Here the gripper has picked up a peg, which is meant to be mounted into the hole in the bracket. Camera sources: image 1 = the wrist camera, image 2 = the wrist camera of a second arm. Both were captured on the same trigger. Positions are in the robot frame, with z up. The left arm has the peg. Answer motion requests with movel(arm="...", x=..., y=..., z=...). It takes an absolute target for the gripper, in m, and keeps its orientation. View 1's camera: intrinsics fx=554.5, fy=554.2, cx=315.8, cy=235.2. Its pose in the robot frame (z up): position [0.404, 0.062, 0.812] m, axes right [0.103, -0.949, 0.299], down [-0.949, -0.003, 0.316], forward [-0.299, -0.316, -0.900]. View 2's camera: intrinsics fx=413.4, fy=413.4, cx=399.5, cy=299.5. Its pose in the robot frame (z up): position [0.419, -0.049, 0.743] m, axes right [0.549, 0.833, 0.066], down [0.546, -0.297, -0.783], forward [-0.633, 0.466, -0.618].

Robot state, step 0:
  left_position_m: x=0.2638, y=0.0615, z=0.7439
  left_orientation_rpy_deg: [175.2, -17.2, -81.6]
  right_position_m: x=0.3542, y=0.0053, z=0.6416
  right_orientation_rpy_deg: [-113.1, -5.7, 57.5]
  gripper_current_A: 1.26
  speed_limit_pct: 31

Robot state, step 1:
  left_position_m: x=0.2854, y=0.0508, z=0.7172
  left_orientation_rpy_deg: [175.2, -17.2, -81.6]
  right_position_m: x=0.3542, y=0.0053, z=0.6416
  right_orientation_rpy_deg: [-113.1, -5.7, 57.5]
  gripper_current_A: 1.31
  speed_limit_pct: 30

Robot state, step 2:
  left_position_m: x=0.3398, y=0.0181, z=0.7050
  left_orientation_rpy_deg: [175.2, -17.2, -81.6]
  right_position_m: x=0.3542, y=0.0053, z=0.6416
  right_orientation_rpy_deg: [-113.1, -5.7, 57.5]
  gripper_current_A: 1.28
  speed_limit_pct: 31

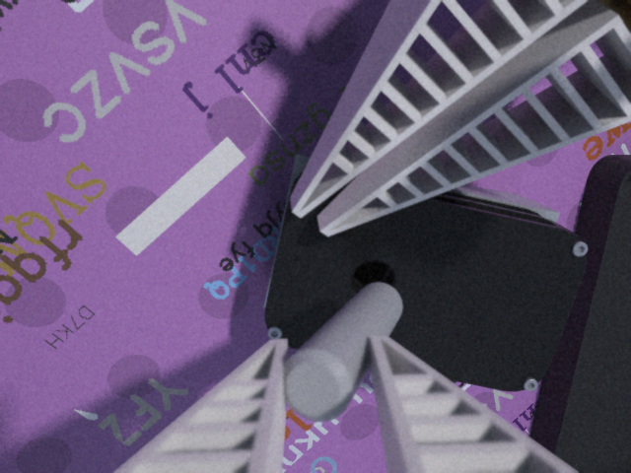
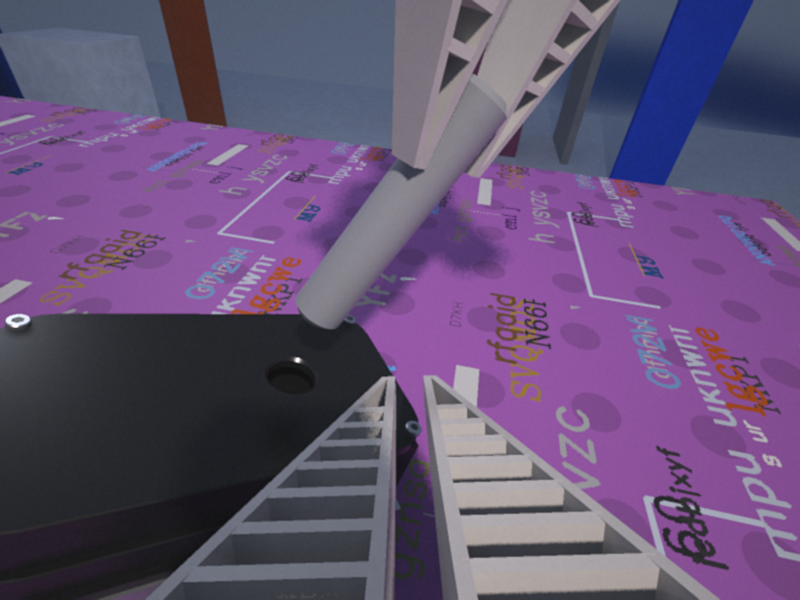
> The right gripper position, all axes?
x=0.3542, y=0.0053, z=0.6416
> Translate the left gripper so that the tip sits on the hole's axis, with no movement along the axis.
movel(arm="left", x=0.3381, y=0.0177, z=0.7052)
